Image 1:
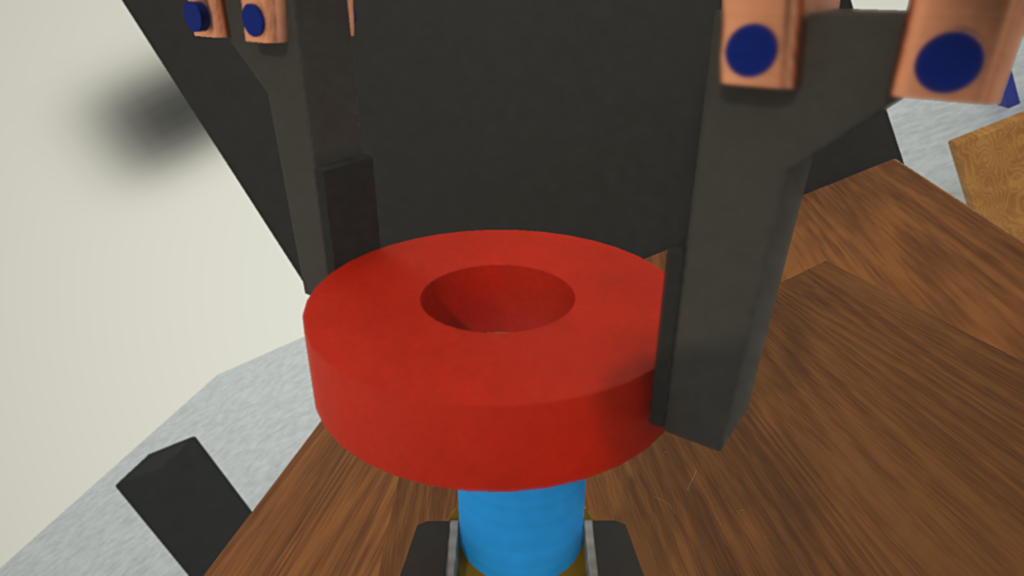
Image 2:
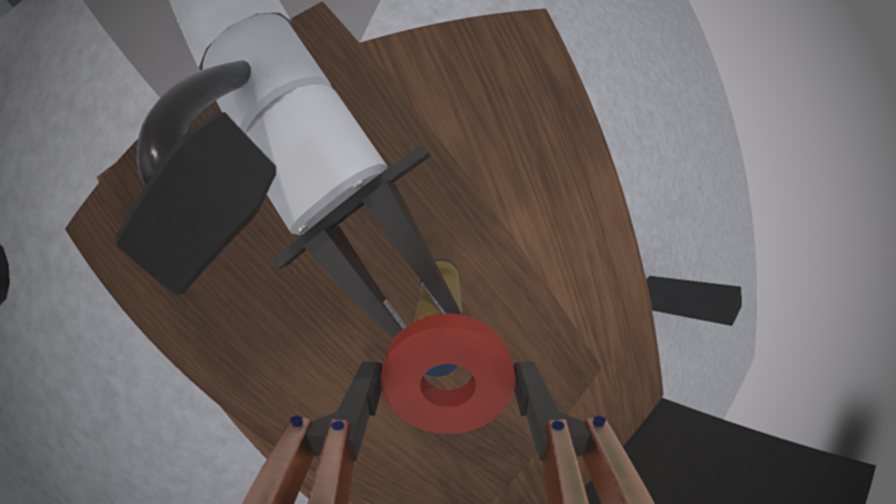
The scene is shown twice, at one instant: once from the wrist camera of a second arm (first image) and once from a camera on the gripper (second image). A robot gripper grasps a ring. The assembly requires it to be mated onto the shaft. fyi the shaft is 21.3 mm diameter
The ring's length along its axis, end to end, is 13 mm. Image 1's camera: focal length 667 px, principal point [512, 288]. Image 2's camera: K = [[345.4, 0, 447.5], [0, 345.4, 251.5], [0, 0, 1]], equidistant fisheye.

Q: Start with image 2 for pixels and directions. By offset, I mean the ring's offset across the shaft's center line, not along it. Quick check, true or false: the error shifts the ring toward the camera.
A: False

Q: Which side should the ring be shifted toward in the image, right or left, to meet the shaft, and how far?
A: Left, 5.4 mm
